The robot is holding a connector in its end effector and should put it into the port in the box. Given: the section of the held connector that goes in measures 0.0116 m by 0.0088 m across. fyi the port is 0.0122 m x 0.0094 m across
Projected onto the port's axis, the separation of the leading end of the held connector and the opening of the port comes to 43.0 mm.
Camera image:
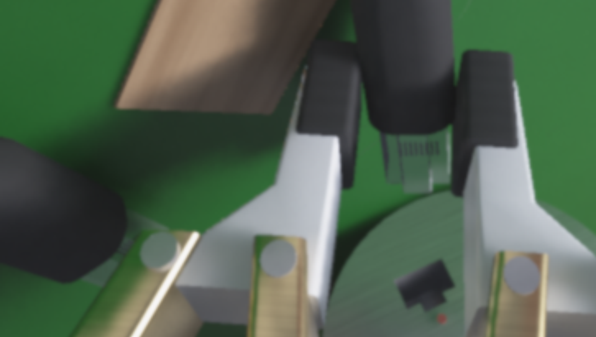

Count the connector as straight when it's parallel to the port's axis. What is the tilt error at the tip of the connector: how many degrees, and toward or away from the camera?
11° toward the camera

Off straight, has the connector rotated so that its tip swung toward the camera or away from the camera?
Toward the camera

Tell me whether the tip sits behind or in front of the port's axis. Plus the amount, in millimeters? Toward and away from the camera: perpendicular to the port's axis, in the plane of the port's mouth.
2.2 mm behind

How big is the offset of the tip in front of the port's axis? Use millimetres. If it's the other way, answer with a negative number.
-2.2

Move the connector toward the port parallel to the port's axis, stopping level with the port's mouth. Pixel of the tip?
[418, 273]

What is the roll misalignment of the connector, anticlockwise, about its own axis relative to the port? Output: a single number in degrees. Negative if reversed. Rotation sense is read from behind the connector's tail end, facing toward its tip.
-27

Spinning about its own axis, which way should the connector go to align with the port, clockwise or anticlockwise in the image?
It should go anticlockwise.

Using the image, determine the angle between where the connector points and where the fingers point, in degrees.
108

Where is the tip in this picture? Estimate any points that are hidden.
[418, 170]

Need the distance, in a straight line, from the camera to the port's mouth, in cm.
16.6 cm

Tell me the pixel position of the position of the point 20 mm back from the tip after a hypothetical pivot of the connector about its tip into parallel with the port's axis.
[419, 104]

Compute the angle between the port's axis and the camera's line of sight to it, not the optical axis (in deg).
24

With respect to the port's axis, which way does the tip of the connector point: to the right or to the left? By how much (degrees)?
5 deg right

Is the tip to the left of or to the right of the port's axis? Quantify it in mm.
1.5 mm left

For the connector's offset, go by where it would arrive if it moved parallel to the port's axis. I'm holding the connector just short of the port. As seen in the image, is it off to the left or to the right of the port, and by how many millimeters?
To the left, 1.5 mm

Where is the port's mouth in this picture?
[424, 283]
